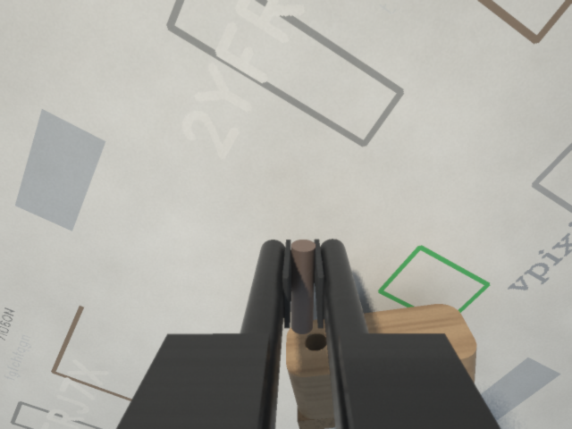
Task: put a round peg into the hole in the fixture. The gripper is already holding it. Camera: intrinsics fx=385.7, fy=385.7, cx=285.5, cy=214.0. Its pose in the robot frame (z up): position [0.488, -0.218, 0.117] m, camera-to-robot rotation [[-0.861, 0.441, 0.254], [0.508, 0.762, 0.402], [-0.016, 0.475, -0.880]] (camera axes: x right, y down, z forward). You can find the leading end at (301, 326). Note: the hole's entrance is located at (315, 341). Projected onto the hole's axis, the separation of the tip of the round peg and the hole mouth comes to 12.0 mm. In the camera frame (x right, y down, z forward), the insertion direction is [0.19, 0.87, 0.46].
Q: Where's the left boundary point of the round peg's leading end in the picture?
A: (291, 327)
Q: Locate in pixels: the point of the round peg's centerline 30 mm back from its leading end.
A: (303, 245)
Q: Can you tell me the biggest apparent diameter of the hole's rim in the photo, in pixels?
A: 22 px
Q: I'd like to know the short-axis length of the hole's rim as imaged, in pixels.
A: 17 px
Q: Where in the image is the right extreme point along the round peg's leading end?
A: (312, 325)
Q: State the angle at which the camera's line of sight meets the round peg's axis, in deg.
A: 48°
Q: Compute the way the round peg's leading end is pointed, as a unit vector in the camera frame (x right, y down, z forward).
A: [0.00, 0.90, 0.44]
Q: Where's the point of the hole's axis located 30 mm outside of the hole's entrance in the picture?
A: (301, 271)
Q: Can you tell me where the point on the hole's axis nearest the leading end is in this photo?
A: (310, 315)
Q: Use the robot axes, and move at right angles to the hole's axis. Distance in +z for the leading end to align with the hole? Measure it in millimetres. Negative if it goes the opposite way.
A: -4
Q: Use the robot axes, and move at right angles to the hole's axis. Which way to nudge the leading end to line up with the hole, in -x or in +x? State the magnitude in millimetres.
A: -x, 3 mm
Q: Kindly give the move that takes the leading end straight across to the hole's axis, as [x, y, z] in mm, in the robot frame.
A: [-2.7, 1.0, -4.5]
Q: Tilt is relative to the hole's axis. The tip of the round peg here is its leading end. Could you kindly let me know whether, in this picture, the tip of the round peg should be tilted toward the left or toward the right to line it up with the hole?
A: The tip should be tilted toward the right.
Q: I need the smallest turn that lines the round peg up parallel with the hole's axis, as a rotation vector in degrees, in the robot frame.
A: [-2, 1, 11]
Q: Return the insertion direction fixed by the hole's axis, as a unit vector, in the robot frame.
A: [0.34, 0.94, 0.00]
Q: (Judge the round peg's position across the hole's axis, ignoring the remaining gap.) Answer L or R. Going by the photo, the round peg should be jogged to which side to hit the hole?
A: R
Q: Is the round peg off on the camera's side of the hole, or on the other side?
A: the camera's side
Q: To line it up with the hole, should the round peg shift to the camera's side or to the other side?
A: the other side
